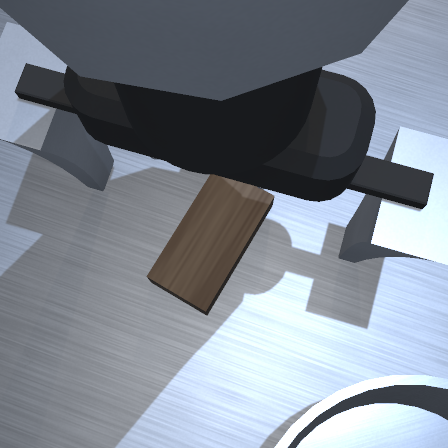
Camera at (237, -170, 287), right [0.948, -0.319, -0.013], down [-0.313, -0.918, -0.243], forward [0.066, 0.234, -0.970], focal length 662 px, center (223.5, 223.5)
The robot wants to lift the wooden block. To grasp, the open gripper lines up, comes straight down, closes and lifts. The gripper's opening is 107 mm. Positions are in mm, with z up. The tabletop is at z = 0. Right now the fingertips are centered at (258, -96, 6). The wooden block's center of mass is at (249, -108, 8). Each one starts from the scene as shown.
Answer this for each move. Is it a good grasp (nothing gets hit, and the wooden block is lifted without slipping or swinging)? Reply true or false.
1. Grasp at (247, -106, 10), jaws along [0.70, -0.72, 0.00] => true
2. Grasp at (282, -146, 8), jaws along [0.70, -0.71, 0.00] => false
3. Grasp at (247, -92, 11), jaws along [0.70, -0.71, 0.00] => true
